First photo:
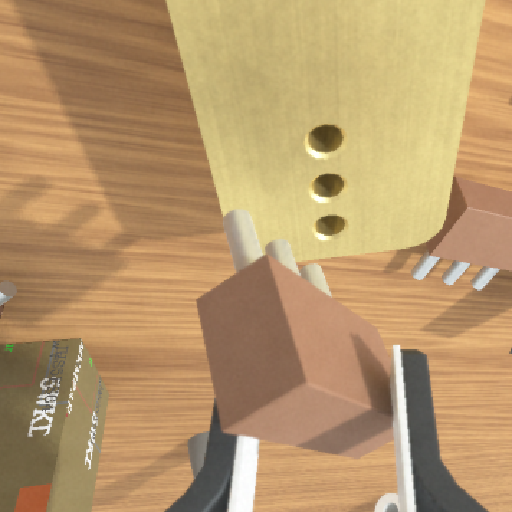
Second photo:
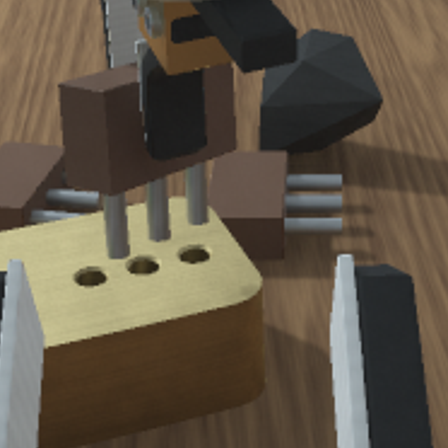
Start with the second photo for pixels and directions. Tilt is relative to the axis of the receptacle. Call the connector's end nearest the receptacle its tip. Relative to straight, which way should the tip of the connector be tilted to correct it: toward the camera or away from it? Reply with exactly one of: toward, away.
away

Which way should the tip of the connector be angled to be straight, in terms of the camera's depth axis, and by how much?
Away from the camera, 11°

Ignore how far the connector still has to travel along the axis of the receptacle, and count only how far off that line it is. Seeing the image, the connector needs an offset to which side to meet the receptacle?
The left

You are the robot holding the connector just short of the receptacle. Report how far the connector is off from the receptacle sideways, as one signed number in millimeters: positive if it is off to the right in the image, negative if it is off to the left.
+4.0 mm

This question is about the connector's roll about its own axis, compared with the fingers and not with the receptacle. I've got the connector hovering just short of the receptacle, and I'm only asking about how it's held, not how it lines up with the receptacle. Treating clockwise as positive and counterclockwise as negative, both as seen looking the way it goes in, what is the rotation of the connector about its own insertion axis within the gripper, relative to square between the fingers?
-29°

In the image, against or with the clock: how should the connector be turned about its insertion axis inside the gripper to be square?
with the clock

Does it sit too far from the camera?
No.

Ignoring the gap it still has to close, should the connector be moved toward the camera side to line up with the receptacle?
No

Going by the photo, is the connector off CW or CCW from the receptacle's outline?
It's off 30° CCW.

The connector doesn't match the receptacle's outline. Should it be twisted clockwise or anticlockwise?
clockwise

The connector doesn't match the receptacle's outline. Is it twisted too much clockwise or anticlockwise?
anticlockwise
